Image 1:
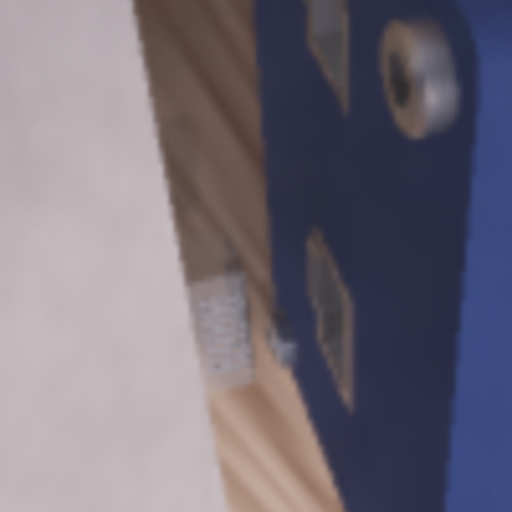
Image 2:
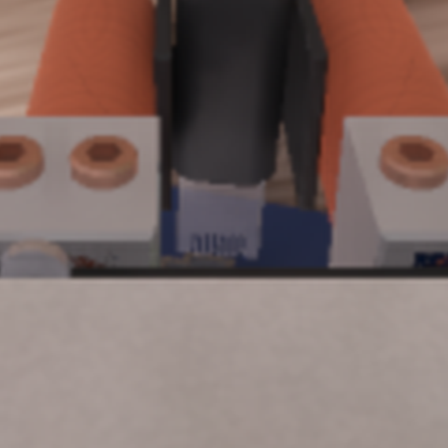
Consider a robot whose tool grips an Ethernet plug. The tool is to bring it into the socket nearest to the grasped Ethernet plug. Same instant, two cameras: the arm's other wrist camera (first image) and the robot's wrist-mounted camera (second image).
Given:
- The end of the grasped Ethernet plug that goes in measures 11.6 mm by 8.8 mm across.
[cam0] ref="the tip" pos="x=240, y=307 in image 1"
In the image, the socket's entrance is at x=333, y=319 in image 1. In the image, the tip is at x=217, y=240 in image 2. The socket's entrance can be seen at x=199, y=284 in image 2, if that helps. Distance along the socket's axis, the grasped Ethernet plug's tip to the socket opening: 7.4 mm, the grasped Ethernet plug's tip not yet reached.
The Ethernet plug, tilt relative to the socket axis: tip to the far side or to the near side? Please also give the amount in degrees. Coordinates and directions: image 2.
Far side, 2 degrees
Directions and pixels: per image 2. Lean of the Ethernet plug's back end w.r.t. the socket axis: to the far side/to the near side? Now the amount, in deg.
Near side, 2 degrees
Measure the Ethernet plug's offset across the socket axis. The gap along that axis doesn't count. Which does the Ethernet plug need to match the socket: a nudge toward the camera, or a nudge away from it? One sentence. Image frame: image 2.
It needs a nudge toward the camera.
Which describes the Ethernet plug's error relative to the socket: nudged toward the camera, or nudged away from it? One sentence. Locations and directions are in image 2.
It's nudged away from the camera.
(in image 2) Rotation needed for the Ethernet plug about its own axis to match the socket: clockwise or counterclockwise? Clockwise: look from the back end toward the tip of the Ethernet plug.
Clockwise
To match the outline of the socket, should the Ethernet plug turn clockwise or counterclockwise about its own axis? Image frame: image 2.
Clockwise
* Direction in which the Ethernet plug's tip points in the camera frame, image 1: [0.97, -0.22, -0.06]
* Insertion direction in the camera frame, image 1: [0.97, -0.22, -0.11]
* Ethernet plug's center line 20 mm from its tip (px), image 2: x=225, y=126
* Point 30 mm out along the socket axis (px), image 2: x=204, y=111
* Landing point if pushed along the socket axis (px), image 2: x=216, y=280
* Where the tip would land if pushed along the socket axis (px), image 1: x=326, y=288
